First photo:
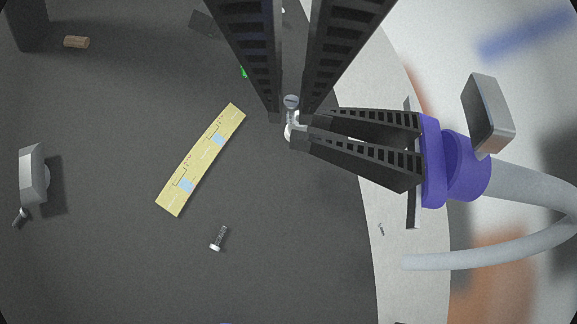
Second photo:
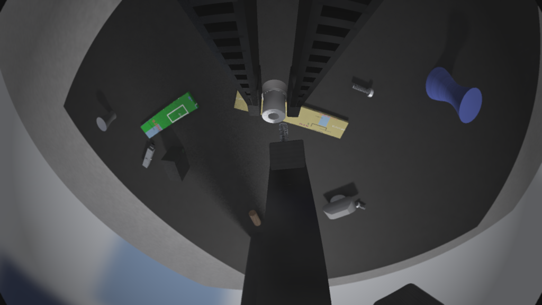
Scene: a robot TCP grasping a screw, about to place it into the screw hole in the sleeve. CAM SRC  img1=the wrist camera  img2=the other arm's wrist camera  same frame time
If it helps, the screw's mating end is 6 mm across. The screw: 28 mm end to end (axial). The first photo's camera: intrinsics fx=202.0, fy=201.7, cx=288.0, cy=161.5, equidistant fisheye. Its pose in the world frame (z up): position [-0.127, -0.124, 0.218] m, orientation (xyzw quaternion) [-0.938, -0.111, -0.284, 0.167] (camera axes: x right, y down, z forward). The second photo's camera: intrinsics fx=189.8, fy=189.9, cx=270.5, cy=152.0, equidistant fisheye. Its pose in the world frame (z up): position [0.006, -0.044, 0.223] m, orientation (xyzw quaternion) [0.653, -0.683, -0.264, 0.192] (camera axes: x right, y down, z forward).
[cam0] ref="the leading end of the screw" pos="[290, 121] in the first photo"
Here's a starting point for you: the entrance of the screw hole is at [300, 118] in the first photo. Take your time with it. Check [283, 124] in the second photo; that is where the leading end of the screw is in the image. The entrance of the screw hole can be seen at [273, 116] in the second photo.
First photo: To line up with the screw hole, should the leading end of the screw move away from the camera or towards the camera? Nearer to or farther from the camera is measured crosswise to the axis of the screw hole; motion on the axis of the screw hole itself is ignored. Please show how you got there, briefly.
The first photo: tip at [290, 121], screw hole at [300, 118]
The second photo: tip at [283, 124], screw hole at [273, 116]
Let g be the gap along the axis, d the offset away from the first photo's camera, and s the offset to the right in the first photo
s ≈ -6.7 mm
In the first photo it looks -5.1 mm out along the axis: 0.58 g + 0.82 d + 0.03 s = -5.1
In the second photo it looks 5.4 mm out along the axis: 0.81 g - 0.02 d - 0.59 s = 5.4
Solving: g = 1.6 mm, d = -7.1 mm
Final answer: away
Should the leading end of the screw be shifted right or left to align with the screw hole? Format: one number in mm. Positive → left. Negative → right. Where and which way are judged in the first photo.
-6.7
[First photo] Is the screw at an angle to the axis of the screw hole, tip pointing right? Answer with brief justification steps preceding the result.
Tip at [290, 121]
20 mm back along its center line: [290, 107]
If it were straight, that would be at [294, 106]
The difference has a component of 2.9 px left
At about 1.47 px/mm, that's 2.9 / 1.47 = 2.0 mm
Its rear end leans asin(2.0 / 20) = 6° that way, so its tip points right
Final answer: yes
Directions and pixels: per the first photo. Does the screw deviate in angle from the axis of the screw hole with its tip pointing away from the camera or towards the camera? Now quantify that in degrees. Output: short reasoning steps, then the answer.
Tip at [290, 121]
20 mm back along its center line: [290, 107]
If it were straight, that would be at [294, 106]
The difference has a component of 2.0 px towards the camera
At about 1.15 px/mm, that's 2.0 / 1.15 = 1.7 mm
Its rear end leans asin(1.7 / 20) = 5° that way, so its tip points away from the camera
Final answer: 5° away
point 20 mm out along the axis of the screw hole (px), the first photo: [305, 103]
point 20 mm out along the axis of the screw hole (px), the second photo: [272, 142]
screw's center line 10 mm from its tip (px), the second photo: [284, 137]
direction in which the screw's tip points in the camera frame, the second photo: [-0.04, -0.94, 0.33]
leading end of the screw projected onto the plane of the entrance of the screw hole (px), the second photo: [283, 123]
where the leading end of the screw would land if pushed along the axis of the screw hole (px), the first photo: [289, 122]
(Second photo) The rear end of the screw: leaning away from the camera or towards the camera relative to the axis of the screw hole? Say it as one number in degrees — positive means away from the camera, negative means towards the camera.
6
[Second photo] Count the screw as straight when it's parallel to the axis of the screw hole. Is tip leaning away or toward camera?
toward
